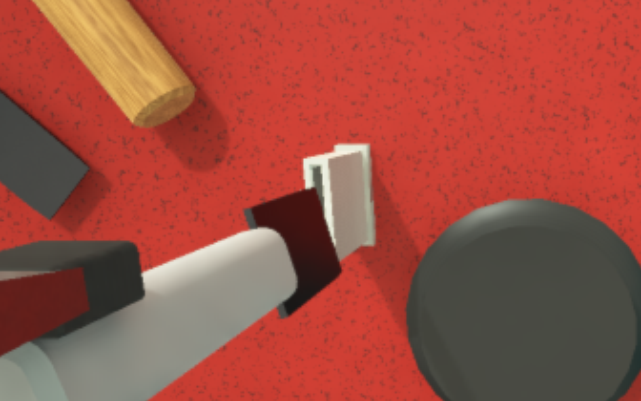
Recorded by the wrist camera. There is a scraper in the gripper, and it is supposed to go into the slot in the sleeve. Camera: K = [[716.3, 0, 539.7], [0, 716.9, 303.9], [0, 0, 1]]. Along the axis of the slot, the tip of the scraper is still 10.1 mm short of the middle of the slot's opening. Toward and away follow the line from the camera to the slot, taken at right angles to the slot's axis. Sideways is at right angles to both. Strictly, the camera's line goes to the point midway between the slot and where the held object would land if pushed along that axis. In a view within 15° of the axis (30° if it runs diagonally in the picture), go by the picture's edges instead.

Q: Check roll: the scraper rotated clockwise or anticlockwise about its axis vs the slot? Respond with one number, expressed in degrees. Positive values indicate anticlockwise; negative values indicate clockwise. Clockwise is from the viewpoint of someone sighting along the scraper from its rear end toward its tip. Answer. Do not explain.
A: 13.1
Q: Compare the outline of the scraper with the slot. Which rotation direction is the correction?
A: Clockwise
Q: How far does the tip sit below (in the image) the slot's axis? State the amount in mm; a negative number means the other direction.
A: 6
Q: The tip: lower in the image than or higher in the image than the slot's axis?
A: Lower
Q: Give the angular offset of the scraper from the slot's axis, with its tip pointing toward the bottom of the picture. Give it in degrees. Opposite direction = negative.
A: 0.0
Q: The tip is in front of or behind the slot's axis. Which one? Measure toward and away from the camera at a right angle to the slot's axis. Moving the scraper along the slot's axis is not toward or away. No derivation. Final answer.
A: In front
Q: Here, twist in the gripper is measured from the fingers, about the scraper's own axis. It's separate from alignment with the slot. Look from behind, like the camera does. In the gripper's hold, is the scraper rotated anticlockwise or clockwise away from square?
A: It's rotated anticlockwise by 13.1 degrees.
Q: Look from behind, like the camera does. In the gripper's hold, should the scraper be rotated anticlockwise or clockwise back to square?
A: It should be rotated clockwise by 13.1 degrees.
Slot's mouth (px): [319, 212]
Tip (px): [327, 230]
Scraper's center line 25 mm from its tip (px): [298, 246]
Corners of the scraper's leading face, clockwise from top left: [312, 187], [315, 186], [342, 271], [339, 272]
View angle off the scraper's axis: 20.0°
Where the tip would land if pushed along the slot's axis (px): [337, 224]
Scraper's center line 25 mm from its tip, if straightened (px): [298, 246]
